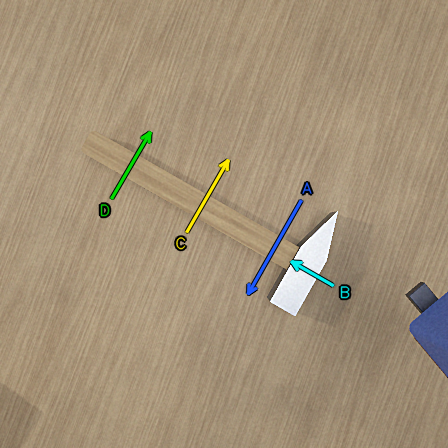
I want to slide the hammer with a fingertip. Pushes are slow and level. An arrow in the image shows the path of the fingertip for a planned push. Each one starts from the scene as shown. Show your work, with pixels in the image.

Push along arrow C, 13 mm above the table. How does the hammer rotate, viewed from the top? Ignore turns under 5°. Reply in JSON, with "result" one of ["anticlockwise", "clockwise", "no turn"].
Center of mass: (287, 259)
Path: (187, 231) to (227, 160)
Looking along the push, its line passes 101 mm left of the center of mass.
Pushing on the left turns it clockwise.
Answer: {"result": "clockwise"}

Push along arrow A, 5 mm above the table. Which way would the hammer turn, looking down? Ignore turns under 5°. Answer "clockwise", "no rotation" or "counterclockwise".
Center of mass: (287, 259)
Path: (300, 201) to (248, 293)
Looking along the push, its line passes 16 mm right of the center of mass.
Pushing on the right turns it counterclockwise.
Answer: counterclockwise
